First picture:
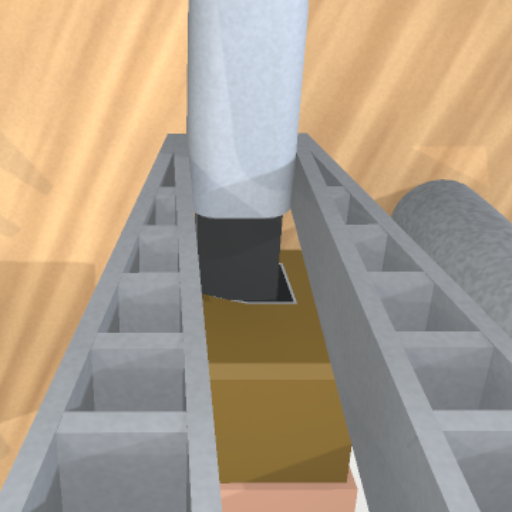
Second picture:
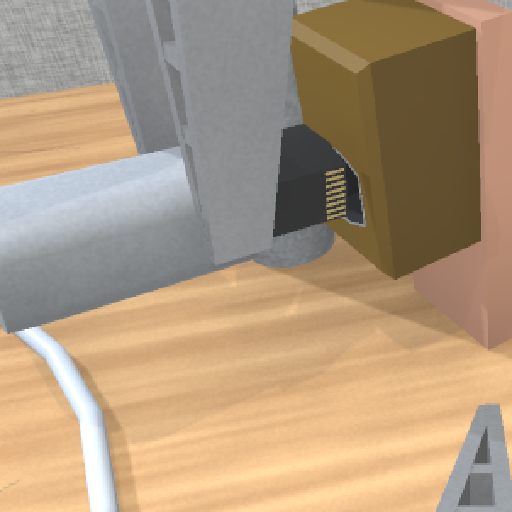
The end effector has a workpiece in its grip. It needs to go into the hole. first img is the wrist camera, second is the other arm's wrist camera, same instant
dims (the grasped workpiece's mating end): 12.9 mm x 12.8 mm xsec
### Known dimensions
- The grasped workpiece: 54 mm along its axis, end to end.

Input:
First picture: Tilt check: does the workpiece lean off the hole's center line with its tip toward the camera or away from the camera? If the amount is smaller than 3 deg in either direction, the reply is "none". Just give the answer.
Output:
Away
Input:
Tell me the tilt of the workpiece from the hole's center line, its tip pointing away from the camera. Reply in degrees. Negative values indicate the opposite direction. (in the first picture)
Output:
+7
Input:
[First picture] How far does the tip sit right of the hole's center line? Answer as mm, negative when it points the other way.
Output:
-3.1
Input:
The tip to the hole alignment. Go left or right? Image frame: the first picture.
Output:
Right
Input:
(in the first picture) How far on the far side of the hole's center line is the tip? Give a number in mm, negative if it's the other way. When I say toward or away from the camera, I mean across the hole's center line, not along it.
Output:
-6.2
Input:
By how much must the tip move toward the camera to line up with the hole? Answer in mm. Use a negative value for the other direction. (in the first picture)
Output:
-6.2
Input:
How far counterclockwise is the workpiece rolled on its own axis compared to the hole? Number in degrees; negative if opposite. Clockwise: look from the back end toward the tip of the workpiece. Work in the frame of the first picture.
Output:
-1
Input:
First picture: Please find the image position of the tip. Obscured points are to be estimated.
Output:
(232, 276)
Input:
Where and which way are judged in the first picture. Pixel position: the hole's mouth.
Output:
(250, 282)
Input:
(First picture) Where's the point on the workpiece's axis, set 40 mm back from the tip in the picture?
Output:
(243, 55)
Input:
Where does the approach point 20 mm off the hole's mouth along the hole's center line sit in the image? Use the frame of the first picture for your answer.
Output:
(257, 179)
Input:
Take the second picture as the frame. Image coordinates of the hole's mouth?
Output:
(341, 186)
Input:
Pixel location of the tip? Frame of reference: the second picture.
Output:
(326, 174)
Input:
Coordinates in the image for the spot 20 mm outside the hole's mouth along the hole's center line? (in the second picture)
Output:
(238, 226)
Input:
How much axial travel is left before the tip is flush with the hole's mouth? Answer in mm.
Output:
4.4 mm
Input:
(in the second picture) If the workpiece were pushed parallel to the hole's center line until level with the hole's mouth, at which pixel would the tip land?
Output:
(349, 166)
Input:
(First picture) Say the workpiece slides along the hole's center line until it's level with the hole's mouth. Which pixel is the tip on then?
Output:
(231, 299)
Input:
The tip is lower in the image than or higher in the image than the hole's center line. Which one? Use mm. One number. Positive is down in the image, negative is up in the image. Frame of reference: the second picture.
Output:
-2.7
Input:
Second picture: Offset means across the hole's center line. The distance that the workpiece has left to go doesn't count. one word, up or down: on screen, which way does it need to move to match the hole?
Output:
down
